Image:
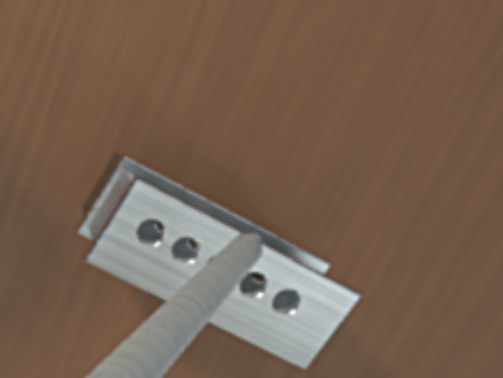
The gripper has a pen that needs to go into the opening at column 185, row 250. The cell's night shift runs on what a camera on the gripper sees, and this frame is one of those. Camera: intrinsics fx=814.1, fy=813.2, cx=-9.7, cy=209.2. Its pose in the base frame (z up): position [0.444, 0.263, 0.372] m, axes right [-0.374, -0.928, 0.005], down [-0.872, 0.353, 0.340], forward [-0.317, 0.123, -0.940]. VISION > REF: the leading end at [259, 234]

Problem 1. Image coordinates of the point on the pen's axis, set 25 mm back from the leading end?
[240, 255]
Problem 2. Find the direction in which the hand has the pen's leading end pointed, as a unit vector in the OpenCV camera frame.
[0.47, -0.16, 0.87]
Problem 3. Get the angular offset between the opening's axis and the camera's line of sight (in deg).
26
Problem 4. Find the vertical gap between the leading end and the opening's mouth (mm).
35
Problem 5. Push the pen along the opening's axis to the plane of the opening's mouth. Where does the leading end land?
[223, 191]
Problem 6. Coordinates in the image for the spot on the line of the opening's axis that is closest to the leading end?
[215, 300]
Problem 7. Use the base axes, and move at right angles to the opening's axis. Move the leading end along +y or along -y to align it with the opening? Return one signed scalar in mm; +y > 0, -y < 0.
16
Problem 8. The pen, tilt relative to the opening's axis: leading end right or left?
Right
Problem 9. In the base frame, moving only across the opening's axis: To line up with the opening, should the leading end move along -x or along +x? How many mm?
14 mm -x
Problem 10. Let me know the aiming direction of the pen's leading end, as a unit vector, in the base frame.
[-0.31, -0.38, -0.87]
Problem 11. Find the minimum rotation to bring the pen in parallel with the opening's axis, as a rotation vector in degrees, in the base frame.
[23, -18, 0]
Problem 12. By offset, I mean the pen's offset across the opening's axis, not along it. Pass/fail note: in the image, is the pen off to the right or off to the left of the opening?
Off to the right
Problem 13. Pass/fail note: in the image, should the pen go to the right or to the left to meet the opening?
To the left
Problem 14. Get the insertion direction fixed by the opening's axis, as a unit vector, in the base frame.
[0.00, 0.00, -1.00]
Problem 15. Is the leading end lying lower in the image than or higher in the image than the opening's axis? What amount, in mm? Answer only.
19 mm higher
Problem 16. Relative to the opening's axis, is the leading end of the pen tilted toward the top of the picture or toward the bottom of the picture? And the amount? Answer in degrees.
8 deg down
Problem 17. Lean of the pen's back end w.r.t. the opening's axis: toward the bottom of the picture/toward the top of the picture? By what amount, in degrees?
8 deg up
